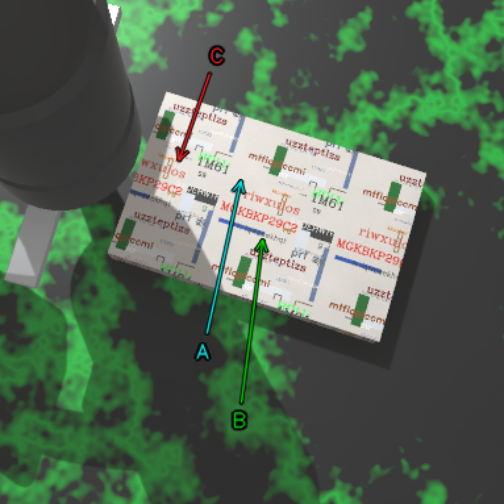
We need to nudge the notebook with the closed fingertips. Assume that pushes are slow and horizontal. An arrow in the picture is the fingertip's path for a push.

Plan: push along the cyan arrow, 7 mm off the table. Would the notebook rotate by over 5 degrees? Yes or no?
Yes
